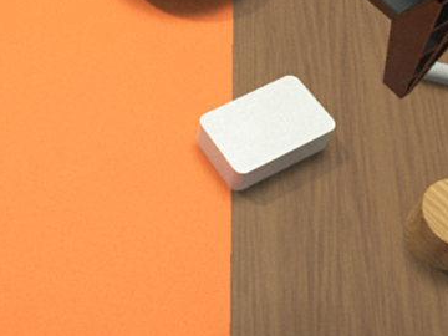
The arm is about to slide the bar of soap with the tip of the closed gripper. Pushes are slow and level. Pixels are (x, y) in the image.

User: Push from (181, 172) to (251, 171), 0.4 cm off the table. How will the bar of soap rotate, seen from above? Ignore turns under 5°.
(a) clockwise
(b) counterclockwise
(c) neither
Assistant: b

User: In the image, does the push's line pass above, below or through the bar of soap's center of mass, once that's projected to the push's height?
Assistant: Below it

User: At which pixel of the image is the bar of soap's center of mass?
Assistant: (264, 132)
